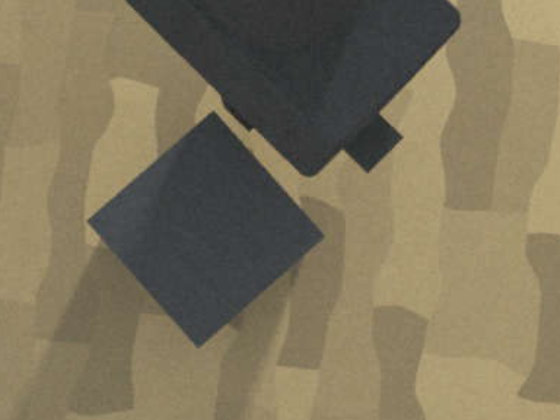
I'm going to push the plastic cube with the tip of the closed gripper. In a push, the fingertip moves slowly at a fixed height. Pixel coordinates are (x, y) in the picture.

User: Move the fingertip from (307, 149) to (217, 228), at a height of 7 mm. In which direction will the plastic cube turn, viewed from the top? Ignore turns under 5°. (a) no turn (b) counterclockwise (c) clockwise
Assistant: a
